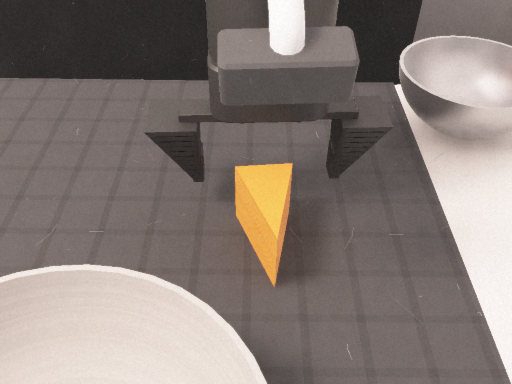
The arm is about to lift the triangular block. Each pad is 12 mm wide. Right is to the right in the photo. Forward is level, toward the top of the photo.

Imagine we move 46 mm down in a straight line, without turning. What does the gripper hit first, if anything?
The table
